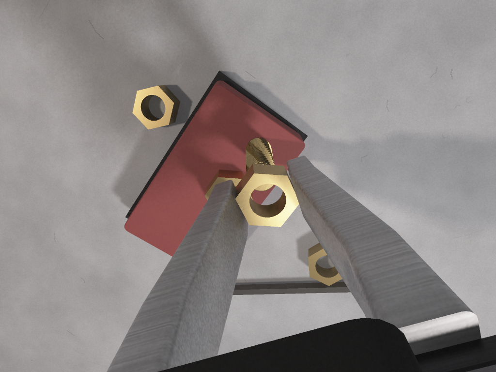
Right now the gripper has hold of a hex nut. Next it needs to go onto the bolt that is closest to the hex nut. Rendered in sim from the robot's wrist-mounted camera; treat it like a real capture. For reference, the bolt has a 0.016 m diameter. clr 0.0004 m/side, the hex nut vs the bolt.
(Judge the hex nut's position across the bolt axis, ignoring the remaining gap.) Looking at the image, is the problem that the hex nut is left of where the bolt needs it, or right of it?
It's right of it.
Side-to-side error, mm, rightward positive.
1.3 mm
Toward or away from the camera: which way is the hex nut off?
Away from the camera
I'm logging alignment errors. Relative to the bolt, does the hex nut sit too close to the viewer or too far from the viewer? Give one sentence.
It sits too far from the viewer.
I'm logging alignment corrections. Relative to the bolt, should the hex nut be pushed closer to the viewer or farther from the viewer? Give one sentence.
It should be pushed closer to the viewer.
